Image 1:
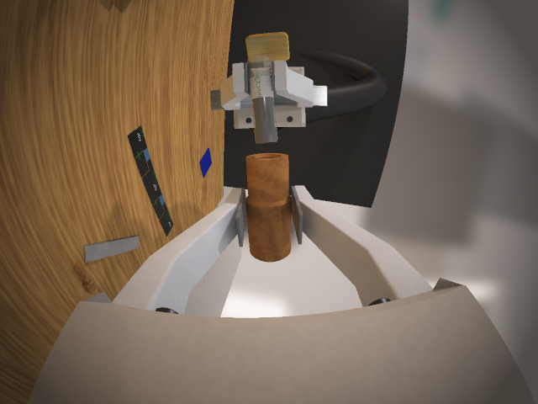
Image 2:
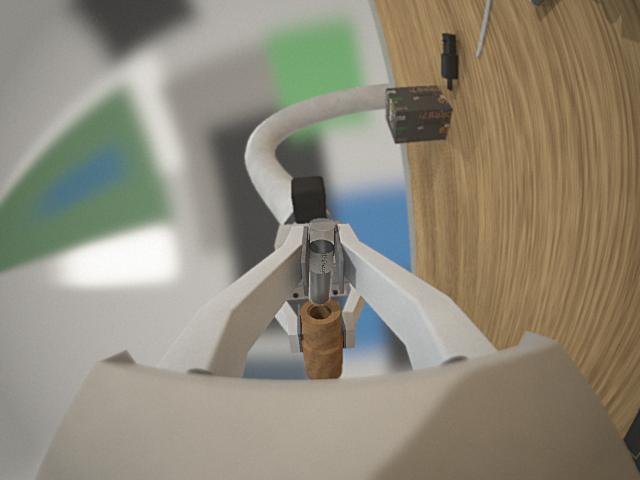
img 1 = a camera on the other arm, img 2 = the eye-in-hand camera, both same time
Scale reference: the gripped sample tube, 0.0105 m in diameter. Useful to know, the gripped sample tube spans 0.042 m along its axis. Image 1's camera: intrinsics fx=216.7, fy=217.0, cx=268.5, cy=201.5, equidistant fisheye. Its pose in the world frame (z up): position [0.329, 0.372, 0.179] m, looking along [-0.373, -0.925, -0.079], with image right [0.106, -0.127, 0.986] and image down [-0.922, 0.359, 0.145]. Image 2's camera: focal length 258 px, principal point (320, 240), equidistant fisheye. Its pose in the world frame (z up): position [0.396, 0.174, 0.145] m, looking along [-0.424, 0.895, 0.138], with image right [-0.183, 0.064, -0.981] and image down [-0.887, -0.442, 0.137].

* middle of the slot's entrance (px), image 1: (267, 156)
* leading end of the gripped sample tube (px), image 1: (266, 142)
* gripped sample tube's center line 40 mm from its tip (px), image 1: (258, 62)
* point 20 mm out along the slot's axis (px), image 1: (265, 114)
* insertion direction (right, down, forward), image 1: [0.03, 0.93, 0.36]
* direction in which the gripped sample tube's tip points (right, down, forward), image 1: [0.10, 0.96, 0.25]
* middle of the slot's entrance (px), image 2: (320, 310)
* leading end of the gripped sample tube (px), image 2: (319, 299)
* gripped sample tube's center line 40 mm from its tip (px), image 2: (322, 228)
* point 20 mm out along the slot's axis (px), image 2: (318, 277)
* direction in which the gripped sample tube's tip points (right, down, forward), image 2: [-0.03, 0.85, 0.53]
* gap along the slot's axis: 6.5 mm
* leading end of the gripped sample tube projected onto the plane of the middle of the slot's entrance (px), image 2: (320, 309)
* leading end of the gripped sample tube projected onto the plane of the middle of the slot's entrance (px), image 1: (267, 156)
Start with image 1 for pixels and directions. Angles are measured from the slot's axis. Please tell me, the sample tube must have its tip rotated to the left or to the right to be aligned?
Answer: To the left.
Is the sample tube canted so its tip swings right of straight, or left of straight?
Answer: Right
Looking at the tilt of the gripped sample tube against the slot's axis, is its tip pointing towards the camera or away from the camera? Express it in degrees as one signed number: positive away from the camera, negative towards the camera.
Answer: -6
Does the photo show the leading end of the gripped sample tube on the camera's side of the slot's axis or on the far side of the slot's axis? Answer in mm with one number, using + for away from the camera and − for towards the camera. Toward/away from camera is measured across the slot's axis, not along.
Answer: -0.8
